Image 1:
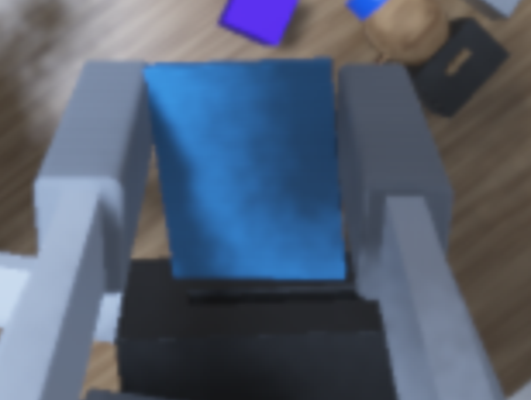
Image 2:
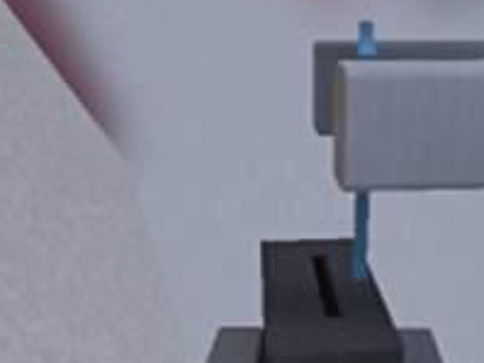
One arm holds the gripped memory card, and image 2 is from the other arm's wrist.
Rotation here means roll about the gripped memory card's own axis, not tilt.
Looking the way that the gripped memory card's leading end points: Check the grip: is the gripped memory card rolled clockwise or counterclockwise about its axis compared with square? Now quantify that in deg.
Clockwise, 8°
